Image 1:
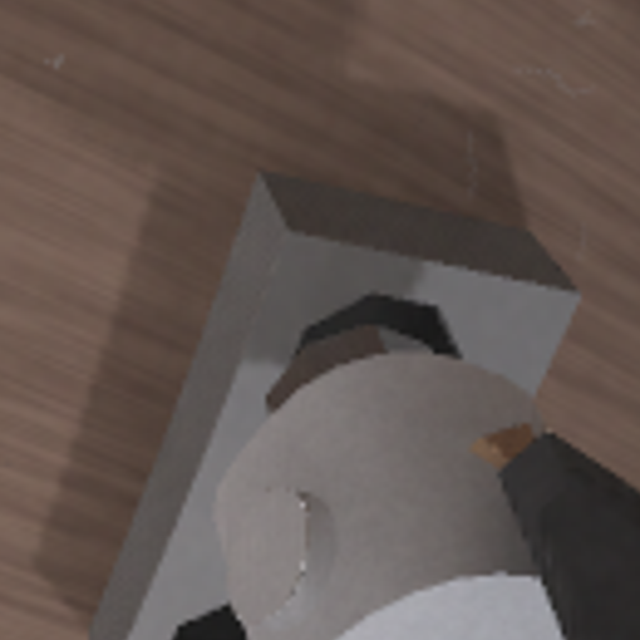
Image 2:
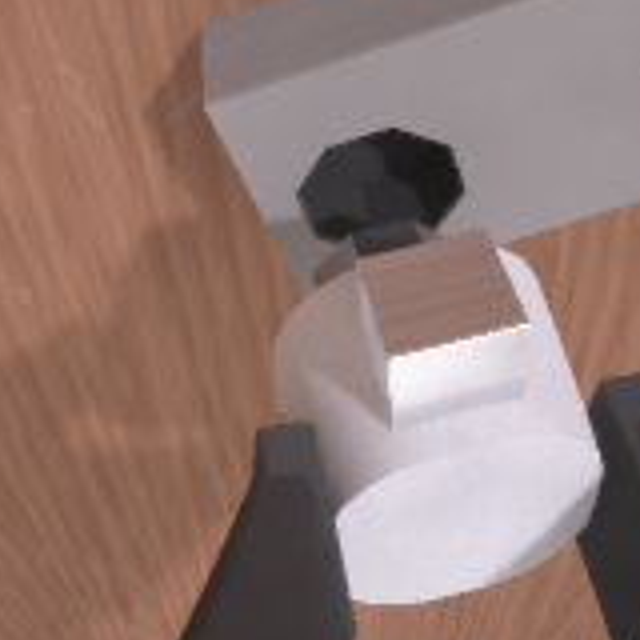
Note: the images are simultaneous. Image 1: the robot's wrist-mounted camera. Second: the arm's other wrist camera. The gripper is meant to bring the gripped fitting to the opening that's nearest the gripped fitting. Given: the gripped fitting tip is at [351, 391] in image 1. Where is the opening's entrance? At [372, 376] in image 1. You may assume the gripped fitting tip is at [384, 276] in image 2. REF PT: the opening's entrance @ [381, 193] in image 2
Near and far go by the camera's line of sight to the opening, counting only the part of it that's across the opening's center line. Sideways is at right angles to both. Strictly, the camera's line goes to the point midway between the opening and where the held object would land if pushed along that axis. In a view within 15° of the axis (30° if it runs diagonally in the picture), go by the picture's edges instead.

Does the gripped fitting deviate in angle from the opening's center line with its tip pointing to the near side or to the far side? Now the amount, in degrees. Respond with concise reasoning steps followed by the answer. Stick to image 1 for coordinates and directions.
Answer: If it were straight, the gripped fitting would be seen about 38° from end-on
It's seen about 46° from end-on
Its rear end leans 46 - 38 = 8° to the far side, so its tip points to the near side
So: near side, 8°

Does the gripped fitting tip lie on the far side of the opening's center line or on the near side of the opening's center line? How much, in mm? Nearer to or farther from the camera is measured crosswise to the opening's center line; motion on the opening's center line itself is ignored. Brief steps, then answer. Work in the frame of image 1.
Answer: Image 1: tip at [351, 391], opening at [372, 376]
Image 2: tip at [384, 276], opening at [381, 193]
Let g be the gap along the axis, d the offset away from image 1's camera, and s the offset to the right in image 1
s ≈ -3.2 mm
In image 1 it looks 0.5 mm out along the axis: 0.61 g + 0.79 d + 0.01 s = 0.5
In image 2 it looks 11.2 mm out along the axis: 0.72 g - 0.53 d - 0.45 s = 11.2
Solving: g = 9.0 mm, d = -6.2 mm
So: near side, 6.2 mm

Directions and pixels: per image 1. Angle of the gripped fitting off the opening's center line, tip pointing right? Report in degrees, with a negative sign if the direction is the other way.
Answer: 3
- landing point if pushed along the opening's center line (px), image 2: [376, 228]
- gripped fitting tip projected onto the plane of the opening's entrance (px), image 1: [334, 351]

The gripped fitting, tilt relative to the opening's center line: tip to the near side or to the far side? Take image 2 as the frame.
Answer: far side
